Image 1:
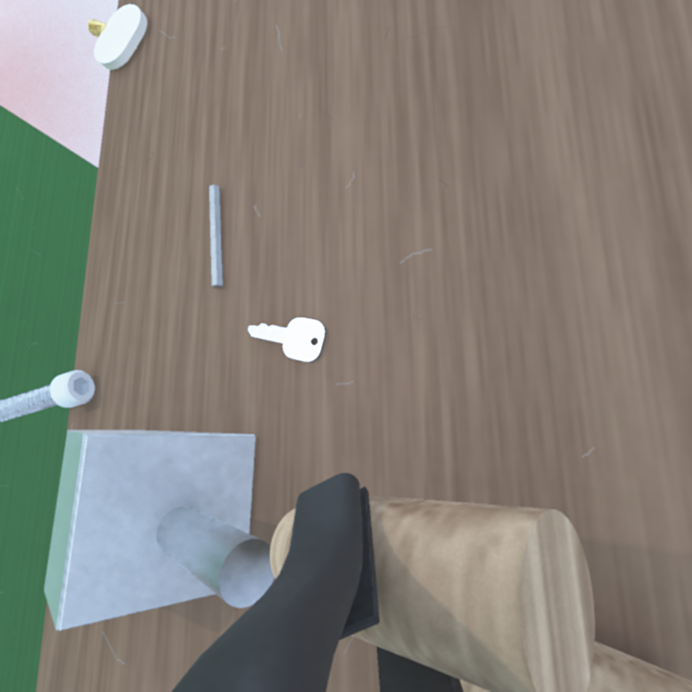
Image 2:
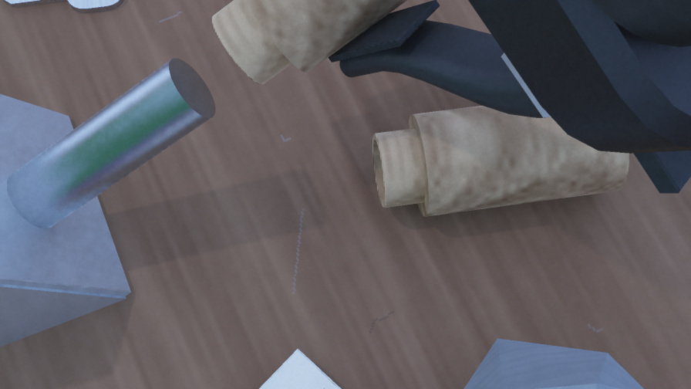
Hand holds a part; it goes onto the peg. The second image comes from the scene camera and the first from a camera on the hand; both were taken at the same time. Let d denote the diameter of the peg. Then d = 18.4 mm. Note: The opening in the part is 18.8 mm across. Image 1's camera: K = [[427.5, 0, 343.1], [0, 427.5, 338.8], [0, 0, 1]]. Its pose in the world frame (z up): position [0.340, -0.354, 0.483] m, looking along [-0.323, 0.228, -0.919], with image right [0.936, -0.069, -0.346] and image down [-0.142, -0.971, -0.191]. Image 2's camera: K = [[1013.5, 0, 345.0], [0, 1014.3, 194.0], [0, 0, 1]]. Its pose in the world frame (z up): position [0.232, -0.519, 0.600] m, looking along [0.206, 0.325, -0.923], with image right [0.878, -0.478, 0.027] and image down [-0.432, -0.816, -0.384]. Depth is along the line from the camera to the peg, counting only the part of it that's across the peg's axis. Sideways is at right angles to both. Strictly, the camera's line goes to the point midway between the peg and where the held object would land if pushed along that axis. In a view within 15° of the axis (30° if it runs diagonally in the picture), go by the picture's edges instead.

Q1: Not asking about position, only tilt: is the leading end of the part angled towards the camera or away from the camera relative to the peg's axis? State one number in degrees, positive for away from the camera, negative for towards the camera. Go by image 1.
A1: -1.9
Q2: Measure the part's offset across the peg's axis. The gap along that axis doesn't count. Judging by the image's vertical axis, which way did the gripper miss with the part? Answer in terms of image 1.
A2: Up
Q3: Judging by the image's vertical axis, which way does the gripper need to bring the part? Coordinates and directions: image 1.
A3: Down
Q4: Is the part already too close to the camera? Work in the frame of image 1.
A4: No
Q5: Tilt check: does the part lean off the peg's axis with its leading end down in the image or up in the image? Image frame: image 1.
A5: Down
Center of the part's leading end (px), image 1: (301, 547)
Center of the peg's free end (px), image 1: (248, 572)
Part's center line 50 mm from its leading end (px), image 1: (450, 580)
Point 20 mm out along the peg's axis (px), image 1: (284, 594)
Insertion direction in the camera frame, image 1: [-0.63, 0.14, 0.77]
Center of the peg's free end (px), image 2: (192, 87)
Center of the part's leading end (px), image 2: (238, 50)
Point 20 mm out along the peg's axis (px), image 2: (251, 46)
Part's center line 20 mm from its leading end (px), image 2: (297, 7)
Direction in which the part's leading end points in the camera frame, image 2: [-0.81, 0.55, 0.22]
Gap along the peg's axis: 11.8 mm
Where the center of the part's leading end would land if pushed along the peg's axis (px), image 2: (204, 73)
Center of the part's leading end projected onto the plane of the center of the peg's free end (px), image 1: (281, 538)
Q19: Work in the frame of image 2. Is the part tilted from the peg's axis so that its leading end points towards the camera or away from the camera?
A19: Towards
